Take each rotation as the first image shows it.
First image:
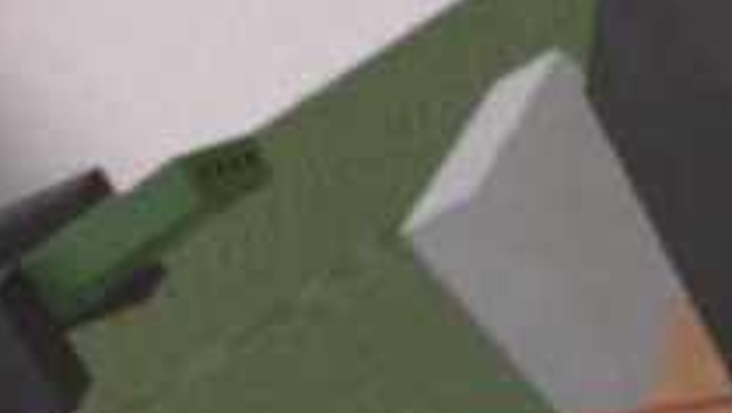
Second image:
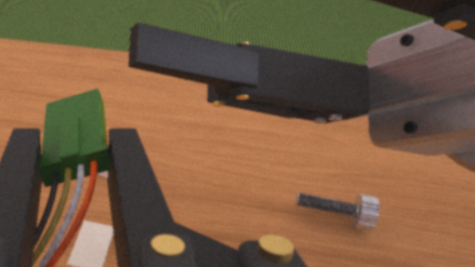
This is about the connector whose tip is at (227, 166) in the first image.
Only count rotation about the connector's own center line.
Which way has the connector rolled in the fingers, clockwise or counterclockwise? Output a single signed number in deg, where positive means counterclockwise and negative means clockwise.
-19
